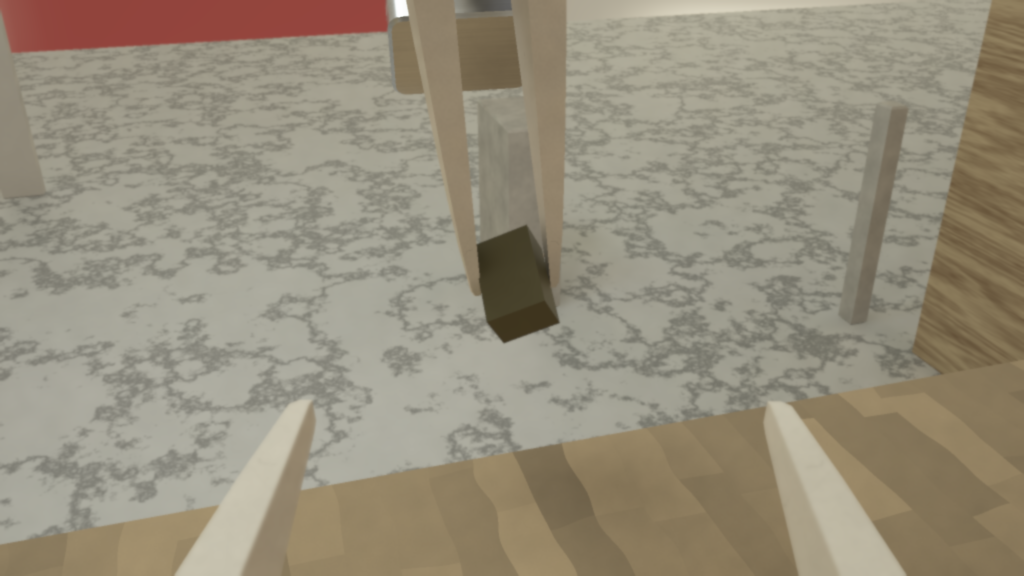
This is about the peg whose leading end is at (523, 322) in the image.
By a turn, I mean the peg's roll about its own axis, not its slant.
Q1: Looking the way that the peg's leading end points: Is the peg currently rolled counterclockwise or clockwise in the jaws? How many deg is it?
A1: clockwise, 23.8°
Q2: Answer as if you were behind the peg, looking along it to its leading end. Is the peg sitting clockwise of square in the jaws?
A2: yes
